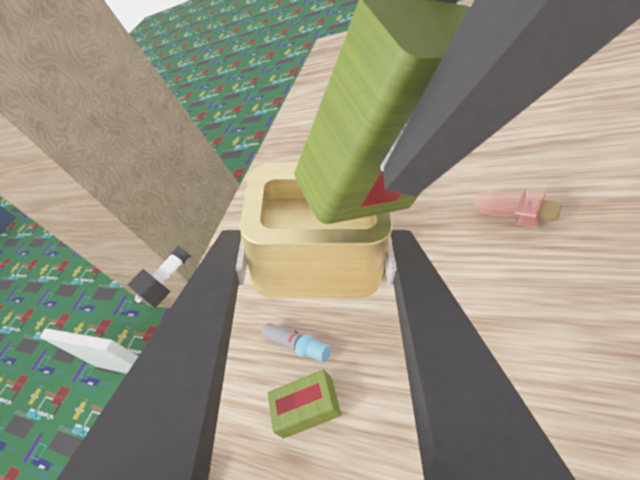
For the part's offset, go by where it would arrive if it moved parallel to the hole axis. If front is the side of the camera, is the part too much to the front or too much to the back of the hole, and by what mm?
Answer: Too much to the front, 2.0 mm.
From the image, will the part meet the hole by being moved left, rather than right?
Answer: Yes
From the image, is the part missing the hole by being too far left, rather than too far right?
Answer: No
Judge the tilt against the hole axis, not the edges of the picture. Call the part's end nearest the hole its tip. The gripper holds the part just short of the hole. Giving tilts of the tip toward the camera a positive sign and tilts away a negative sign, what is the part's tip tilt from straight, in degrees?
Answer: -3°
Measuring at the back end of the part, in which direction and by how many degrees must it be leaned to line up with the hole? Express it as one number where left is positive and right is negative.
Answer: +18°
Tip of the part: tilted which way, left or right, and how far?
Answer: 18° to the left
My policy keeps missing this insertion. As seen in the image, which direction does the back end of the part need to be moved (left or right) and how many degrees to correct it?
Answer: Left, 18 degrees
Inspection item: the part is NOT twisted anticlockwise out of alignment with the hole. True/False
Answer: False
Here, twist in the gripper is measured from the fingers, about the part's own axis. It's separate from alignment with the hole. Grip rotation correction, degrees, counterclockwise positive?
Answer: -26°
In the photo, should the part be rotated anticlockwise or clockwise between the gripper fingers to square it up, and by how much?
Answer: It should be rotated 26° clockwise between the fingers.
